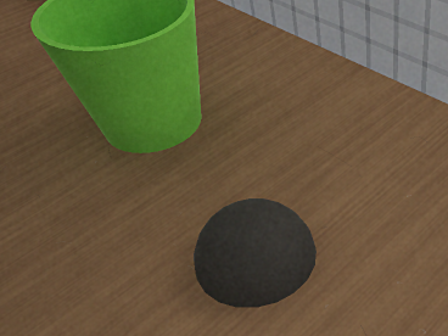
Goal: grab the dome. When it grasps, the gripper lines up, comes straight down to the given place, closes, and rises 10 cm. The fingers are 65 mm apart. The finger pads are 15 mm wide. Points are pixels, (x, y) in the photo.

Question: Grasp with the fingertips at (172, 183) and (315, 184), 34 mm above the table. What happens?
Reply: The fingers miss it, and close on air.
